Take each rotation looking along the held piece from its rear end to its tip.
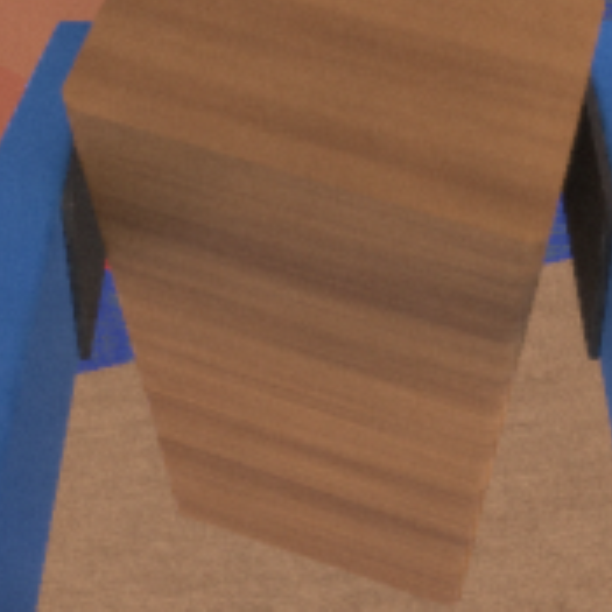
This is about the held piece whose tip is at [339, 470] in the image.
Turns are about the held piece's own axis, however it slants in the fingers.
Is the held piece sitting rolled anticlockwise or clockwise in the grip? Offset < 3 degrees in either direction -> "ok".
clockwise

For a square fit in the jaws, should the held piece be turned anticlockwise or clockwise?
anticlockwise
